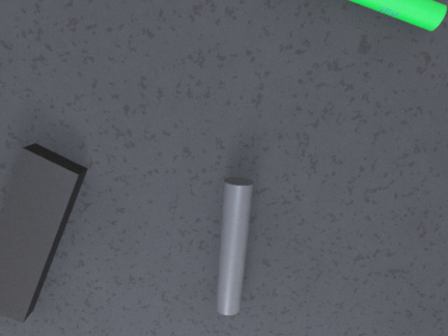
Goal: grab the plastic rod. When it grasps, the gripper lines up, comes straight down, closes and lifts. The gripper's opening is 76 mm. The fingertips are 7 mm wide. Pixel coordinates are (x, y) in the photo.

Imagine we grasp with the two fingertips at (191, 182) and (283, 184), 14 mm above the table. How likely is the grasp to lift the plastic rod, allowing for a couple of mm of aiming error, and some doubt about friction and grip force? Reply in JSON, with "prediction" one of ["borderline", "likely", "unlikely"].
{"prediction": "borderline"}
